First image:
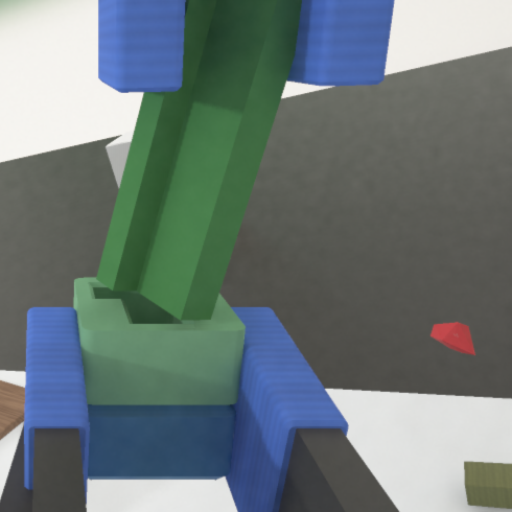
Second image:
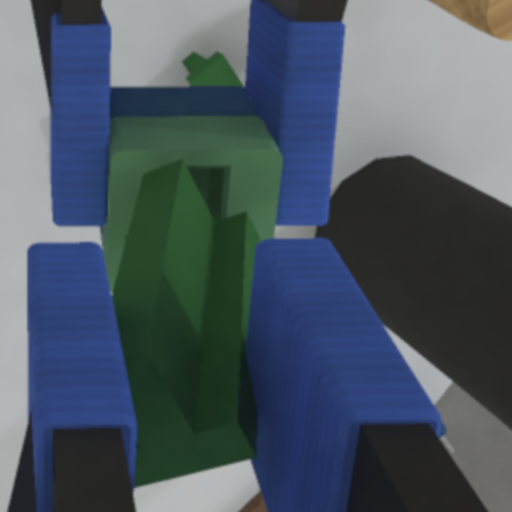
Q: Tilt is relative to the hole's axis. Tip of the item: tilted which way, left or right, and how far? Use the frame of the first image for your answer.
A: 12° to the left
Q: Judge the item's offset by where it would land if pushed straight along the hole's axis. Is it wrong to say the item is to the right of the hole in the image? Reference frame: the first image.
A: No
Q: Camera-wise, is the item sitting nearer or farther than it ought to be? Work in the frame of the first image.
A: nearer
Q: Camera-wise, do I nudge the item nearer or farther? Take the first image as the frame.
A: farther
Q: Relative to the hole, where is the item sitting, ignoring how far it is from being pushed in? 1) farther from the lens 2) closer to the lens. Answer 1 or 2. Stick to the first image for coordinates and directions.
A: 2
